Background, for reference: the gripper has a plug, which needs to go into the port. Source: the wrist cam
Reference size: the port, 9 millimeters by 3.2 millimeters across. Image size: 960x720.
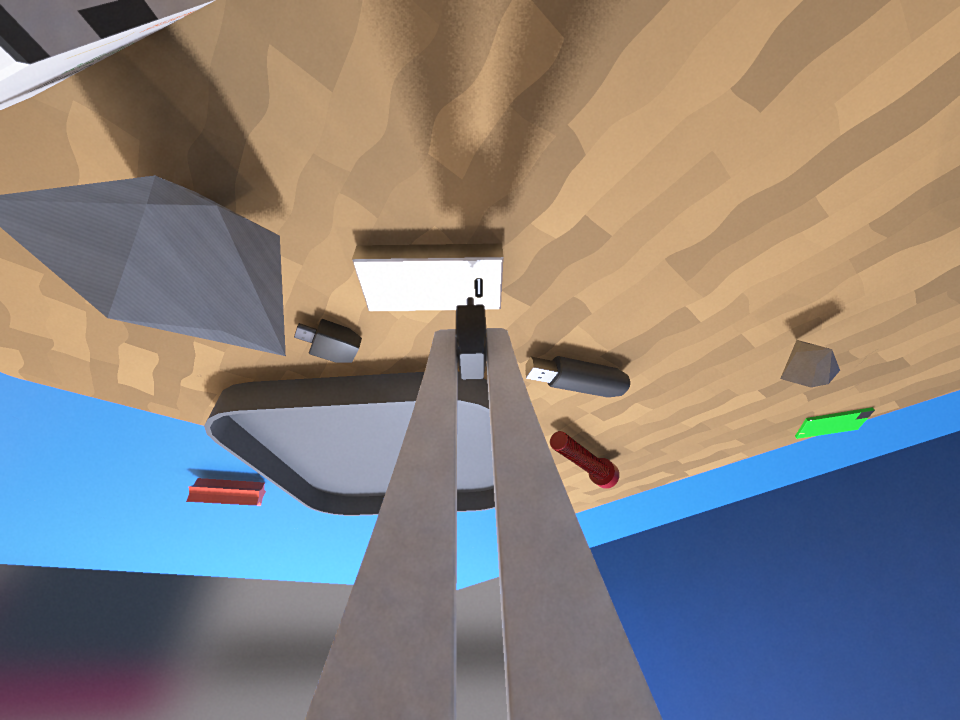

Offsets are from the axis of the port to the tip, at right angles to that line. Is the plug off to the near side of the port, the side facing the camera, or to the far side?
near
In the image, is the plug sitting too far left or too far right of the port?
Left
